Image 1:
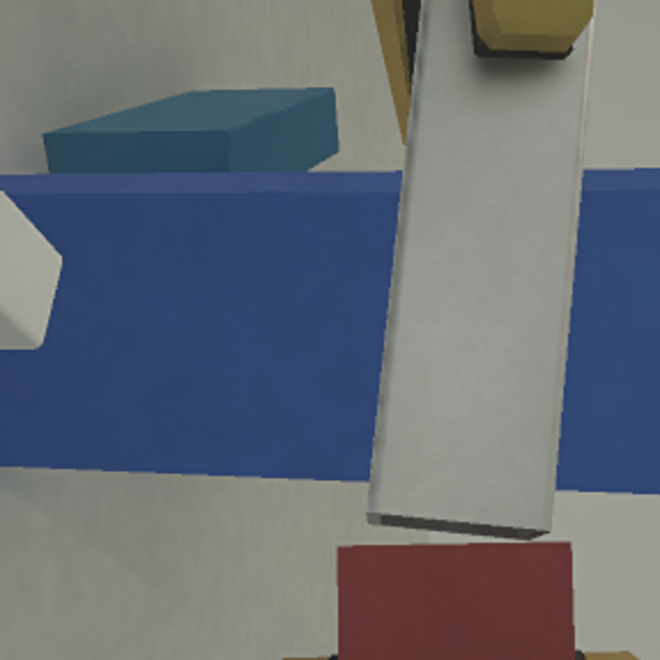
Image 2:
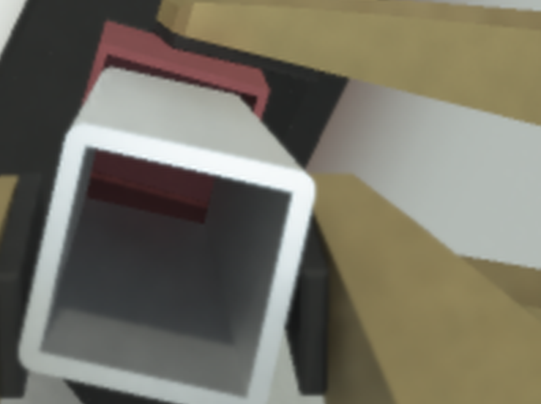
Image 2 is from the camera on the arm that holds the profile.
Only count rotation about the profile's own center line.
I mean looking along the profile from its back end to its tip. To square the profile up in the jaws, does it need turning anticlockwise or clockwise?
anticlockwise
